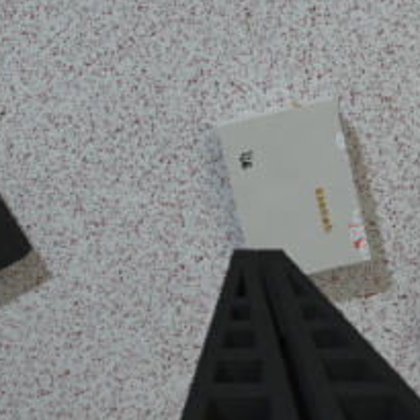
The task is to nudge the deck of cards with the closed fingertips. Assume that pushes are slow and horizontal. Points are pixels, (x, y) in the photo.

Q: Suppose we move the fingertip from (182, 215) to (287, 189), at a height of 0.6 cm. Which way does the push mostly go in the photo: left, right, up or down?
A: right

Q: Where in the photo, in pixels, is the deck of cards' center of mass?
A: (292, 189)

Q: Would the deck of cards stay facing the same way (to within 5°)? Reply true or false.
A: true
